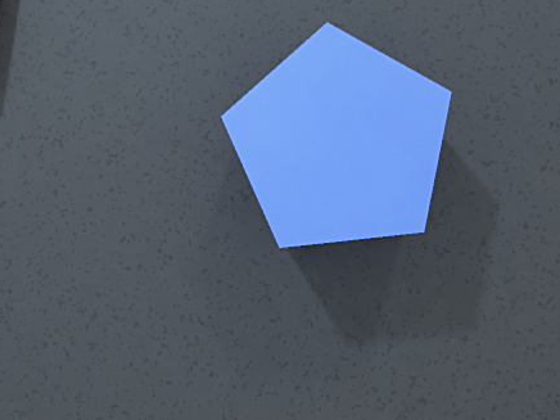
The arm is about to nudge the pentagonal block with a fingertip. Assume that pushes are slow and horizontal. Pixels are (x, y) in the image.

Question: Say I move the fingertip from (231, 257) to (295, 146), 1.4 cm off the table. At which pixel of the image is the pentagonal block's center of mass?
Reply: (337, 150)

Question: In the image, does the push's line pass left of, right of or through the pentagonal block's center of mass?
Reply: Left of it

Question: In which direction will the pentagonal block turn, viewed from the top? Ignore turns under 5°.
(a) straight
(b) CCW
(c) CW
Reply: c
